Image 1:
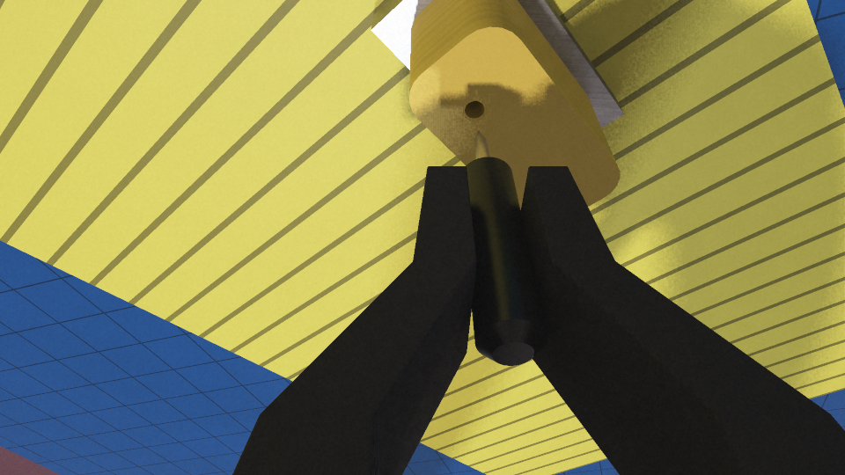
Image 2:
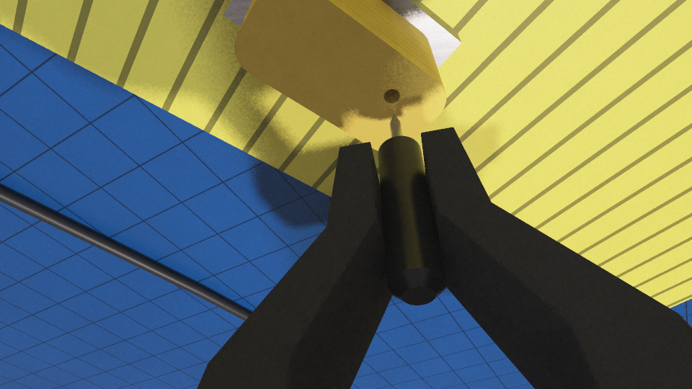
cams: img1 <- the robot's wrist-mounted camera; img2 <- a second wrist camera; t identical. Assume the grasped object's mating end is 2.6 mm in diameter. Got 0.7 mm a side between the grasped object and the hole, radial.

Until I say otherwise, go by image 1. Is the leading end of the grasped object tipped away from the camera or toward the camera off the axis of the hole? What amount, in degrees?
1° away
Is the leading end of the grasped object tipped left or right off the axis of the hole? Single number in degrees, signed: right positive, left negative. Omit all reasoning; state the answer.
-1
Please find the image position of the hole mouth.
(474, 110)
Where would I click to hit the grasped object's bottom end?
(478, 131)
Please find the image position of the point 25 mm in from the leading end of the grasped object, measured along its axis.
(491, 217)
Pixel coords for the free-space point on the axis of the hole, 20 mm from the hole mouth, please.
(482, 171)
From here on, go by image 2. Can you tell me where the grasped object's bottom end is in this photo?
(394, 114)
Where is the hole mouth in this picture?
(392, 97)
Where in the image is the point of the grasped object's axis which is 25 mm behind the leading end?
(403, 184)
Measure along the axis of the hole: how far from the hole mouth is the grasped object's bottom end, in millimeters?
8 mm
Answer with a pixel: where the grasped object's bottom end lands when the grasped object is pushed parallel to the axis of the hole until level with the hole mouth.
(391, 98)
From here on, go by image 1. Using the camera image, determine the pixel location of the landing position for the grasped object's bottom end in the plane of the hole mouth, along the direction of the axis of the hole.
(475, 109)
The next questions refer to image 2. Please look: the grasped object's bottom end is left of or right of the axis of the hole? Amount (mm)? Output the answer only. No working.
0 mm
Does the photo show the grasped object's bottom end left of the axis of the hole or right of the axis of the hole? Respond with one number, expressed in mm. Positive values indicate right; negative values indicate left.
0
